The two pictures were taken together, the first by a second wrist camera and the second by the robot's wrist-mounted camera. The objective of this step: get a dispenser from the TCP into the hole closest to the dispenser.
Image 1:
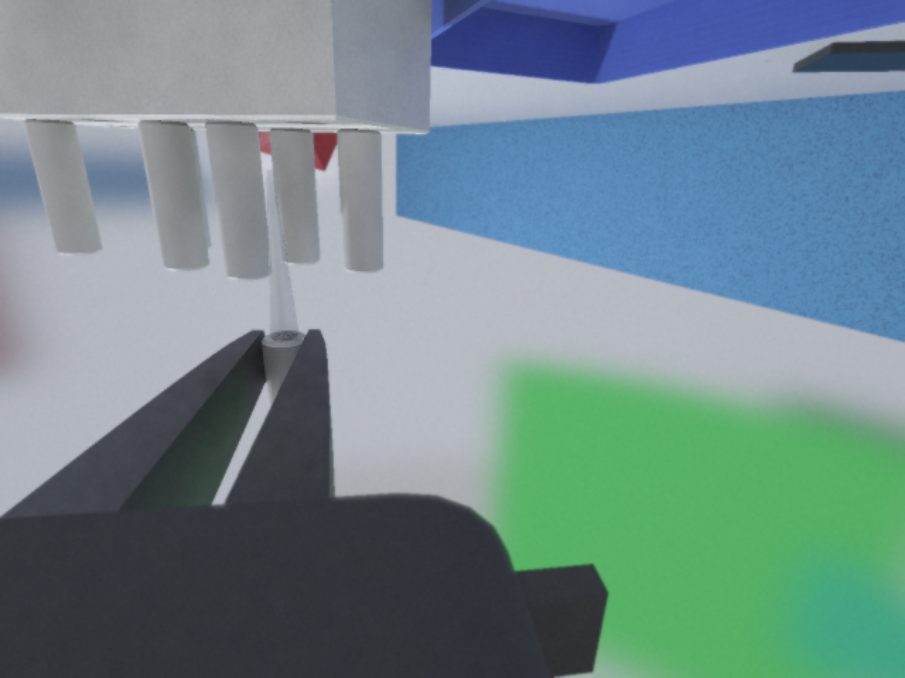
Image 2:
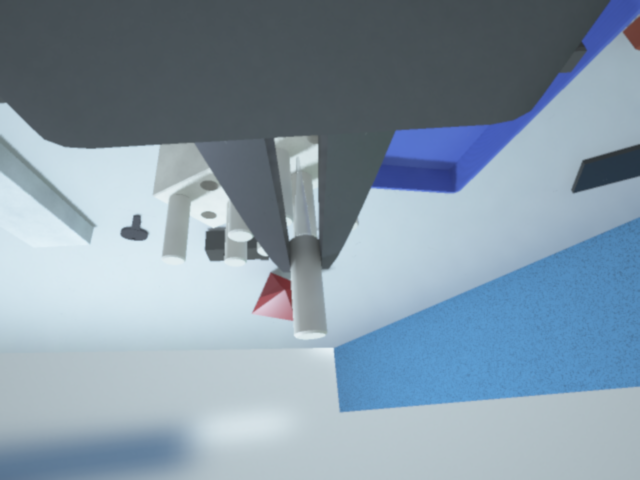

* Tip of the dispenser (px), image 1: (269, 169)
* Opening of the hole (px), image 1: (308, 123)
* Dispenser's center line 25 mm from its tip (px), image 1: (277, 256)
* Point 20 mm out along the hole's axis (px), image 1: (312, 198)
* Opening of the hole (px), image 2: (317, 136)
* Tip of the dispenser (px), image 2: (297, 157)
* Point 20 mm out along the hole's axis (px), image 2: (320, 165)
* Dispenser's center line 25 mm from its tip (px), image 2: (300, 195)
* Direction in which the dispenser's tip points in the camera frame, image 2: [-0.09, -0.89, 0.44]
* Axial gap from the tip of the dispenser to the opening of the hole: 12.5 mm
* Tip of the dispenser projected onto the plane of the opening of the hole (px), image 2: (296, 139)
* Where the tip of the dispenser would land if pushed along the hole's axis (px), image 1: (265, 121)
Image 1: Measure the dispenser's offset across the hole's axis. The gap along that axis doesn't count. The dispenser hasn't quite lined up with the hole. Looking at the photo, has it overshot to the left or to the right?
It has overshot to the left.
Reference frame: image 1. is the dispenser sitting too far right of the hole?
no
